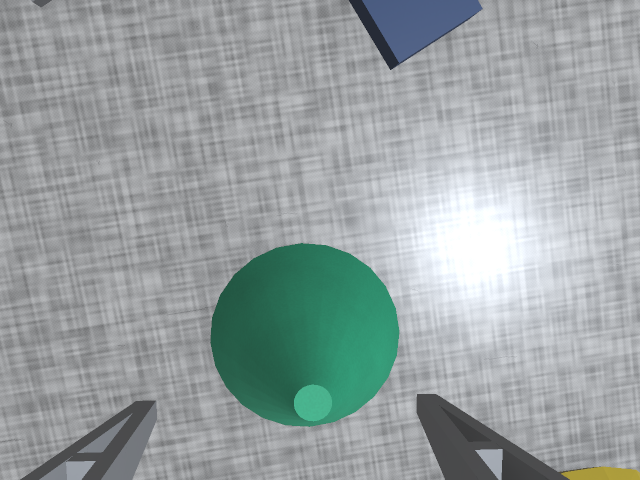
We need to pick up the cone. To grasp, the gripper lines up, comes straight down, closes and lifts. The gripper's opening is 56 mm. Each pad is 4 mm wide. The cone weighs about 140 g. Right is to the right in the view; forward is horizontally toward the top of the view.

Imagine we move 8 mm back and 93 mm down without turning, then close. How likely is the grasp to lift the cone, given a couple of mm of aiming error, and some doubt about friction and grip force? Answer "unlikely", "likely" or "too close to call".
unlikely

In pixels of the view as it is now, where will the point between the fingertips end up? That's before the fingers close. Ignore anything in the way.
(287, 324)

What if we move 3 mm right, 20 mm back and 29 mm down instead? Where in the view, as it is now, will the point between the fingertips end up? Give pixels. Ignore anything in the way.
(299, 432)

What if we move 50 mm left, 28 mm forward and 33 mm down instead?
(93, 257)

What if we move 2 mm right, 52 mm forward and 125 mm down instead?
(292, 161)

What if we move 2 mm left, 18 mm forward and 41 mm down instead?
(281, 285)

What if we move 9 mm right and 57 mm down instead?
(316, 332)

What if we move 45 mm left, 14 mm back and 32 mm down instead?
(118, 412)

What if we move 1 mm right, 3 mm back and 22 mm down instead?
(293, 380)
